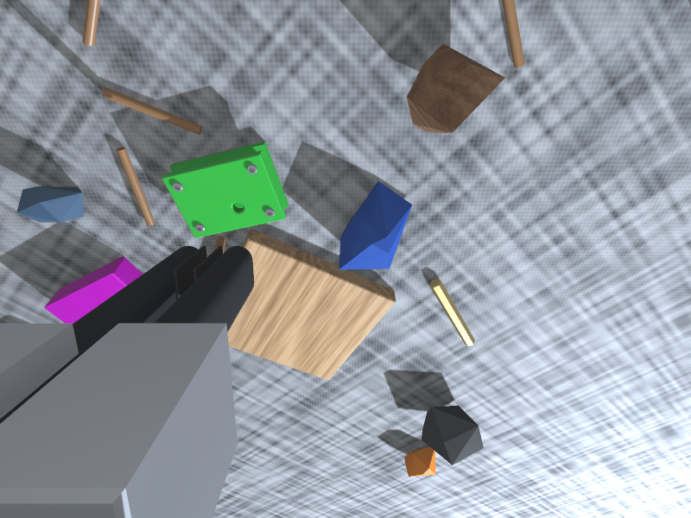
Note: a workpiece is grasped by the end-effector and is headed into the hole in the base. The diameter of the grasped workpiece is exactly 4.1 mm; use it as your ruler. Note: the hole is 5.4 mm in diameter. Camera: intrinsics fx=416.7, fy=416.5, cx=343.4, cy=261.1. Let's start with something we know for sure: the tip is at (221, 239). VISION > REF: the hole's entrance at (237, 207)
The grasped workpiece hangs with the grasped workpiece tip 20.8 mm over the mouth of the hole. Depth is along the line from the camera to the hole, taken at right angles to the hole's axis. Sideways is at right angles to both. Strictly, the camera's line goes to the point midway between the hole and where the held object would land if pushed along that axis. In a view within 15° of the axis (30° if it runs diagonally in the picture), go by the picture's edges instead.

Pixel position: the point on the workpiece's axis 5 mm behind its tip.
(219, 245)

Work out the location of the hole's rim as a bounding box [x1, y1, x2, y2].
[232, 202, 243, 212]

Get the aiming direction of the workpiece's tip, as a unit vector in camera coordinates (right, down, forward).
[-0.15, -0.51, 0.85]

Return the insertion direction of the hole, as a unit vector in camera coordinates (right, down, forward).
[0.00, -0.61, 0.79]

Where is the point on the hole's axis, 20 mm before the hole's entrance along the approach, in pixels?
(228, 231)

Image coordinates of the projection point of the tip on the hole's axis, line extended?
(228, 232)

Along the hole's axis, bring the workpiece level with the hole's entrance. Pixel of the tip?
(231, 214)

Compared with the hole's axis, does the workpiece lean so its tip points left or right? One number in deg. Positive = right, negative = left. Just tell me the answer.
-5

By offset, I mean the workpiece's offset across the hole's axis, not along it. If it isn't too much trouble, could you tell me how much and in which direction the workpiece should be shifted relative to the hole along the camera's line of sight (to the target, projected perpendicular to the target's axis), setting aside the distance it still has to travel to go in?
5 mm toward the camera

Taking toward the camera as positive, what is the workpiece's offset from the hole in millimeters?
-5 mm

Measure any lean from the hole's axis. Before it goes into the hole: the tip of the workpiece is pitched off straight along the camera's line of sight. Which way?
Away from the lens

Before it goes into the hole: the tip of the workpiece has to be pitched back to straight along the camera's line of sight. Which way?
Toward the lens

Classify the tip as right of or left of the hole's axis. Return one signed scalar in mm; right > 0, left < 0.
-2

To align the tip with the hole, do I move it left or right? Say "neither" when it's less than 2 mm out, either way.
neither
